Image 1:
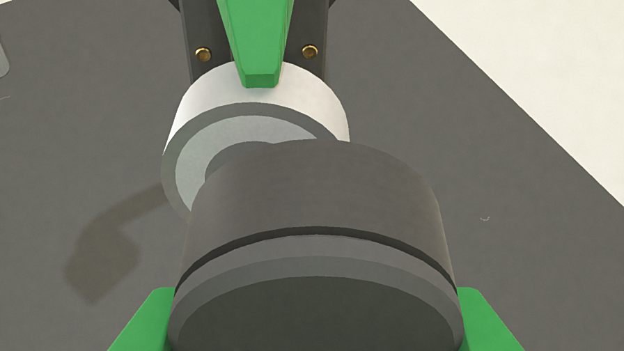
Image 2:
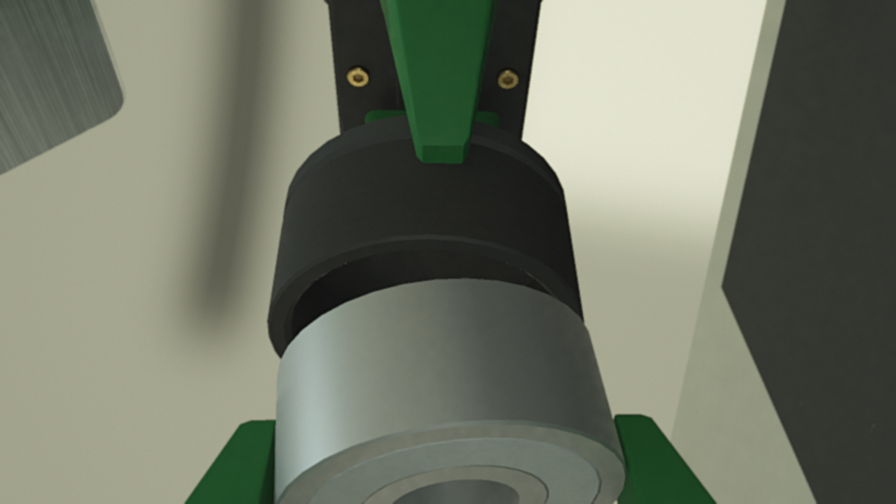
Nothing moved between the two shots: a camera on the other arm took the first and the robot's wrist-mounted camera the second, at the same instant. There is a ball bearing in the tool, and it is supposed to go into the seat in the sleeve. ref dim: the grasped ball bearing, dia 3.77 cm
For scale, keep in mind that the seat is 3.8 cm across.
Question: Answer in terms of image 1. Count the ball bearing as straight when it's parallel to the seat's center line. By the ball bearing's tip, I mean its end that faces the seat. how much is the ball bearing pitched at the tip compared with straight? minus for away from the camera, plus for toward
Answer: +6°
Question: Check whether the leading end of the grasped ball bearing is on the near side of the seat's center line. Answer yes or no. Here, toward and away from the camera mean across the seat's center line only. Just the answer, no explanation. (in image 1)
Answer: No
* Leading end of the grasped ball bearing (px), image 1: (257, 183)
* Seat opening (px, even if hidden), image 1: (315, 229)
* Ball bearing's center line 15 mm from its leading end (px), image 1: (262, 138)
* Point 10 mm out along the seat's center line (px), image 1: (314, 189)
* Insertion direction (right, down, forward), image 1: [0.00, 0.71, -0.71]
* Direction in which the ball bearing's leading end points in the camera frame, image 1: [0.01, 0.63, -0.77]
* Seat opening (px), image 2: (426, 339)
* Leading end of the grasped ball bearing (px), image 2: (437, 375)
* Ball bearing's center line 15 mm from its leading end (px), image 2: (452, 495)
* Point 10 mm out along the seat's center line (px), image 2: (426, 402)
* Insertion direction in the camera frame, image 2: [-0.02, -0.77, 0.64]
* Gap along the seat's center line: 12.6 mm
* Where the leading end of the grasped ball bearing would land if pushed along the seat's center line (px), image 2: (436, 291)
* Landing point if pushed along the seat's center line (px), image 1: (252, 233)
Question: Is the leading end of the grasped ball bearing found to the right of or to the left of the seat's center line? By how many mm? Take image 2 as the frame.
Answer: Right, 1.3 mm
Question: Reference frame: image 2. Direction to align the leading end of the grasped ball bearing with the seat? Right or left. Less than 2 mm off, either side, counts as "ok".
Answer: ok
